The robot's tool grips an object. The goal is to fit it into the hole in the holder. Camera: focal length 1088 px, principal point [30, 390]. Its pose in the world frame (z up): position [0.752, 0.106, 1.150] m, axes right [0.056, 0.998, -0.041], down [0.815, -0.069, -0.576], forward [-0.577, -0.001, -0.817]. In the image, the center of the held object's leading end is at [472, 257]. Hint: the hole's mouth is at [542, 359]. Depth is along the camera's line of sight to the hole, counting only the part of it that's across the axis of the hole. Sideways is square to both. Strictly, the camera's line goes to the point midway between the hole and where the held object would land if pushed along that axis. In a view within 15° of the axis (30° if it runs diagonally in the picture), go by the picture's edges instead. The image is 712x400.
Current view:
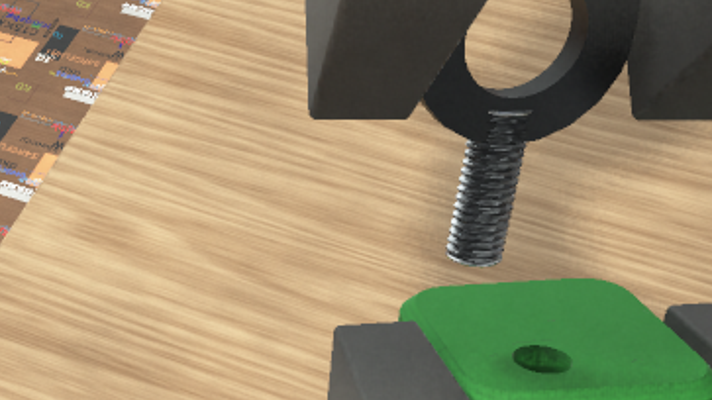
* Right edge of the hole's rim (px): [573, 363]
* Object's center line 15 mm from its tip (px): [500, 121]
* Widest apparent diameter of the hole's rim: 62 px
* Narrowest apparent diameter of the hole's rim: 27 px
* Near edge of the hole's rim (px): [540, 372]
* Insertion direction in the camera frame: [0.06, 0.85, 0.53]
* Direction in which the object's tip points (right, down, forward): [0.01, 0.87, 0.49]
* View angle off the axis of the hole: 61 degrees
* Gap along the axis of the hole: 11.4 mm
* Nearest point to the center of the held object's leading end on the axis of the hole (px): [562, 267]
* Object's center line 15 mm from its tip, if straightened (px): [495, 123]
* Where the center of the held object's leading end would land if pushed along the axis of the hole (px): [457, 347]
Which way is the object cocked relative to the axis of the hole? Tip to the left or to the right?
Left
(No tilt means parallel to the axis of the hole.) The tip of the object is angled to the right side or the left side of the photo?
It is angled to the left side.
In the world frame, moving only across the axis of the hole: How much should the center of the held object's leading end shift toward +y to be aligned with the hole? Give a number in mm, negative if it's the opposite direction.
+8.1
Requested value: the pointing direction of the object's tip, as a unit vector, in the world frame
[0.43, -0.05, -0.90]
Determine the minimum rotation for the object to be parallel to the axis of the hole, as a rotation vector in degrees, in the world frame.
[3, 2, 1]
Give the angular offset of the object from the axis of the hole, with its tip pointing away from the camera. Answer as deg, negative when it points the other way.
-4
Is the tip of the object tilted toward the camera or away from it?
toward
